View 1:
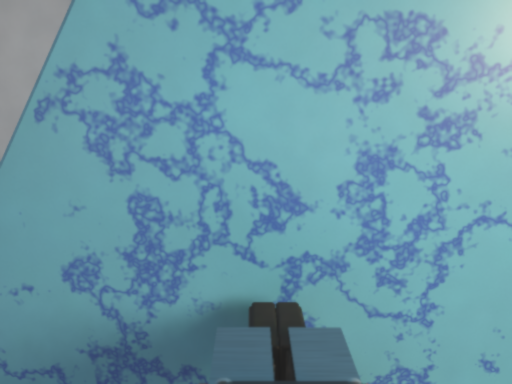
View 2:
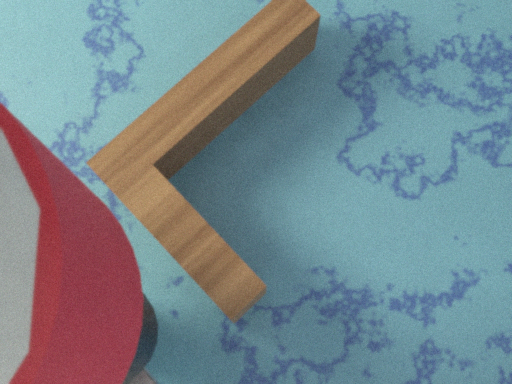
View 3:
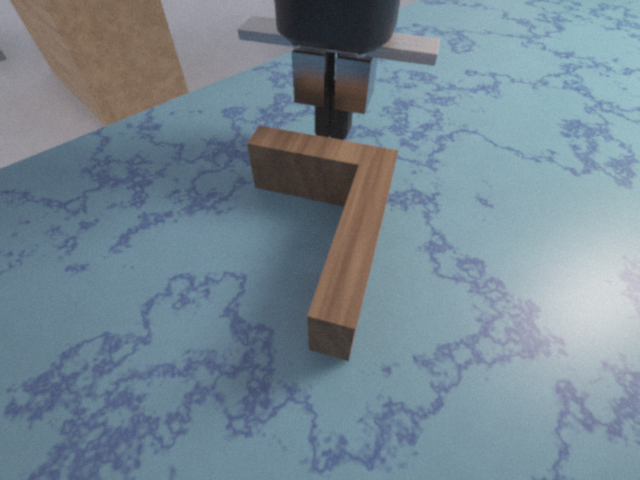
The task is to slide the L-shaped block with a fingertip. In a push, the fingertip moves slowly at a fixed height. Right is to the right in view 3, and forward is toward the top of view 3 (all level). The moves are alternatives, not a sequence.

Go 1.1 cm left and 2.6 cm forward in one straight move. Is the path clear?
Yes

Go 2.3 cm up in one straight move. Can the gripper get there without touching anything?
Yes

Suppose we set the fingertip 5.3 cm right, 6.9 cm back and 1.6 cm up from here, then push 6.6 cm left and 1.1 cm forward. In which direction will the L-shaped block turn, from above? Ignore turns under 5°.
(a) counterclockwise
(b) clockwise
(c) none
a

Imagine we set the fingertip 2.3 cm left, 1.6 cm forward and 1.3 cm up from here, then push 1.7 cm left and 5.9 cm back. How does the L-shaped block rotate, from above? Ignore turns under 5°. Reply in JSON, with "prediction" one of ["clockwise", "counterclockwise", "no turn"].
{"prediction": "counterclockwise"}

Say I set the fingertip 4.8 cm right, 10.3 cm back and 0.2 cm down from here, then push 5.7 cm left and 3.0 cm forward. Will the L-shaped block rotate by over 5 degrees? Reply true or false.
false

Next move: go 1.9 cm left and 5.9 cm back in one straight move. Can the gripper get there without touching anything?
No.

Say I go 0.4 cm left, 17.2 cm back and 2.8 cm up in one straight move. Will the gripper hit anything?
Yes.

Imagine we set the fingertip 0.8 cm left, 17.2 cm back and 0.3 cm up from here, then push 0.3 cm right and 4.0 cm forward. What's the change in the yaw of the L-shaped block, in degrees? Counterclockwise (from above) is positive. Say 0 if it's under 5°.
0

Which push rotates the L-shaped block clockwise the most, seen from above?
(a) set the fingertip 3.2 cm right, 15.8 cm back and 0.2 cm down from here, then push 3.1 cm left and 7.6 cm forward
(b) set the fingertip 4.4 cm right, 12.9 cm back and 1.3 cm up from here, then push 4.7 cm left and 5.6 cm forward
(a)

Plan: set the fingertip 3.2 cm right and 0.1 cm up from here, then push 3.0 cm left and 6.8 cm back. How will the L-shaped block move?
It slides along with almost no turn.

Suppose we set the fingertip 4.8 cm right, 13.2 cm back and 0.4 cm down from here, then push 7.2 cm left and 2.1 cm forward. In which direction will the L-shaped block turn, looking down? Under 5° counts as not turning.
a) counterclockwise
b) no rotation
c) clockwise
c

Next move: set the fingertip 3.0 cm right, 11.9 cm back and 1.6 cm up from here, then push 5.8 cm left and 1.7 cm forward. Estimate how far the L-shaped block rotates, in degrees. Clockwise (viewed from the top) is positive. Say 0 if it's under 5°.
47
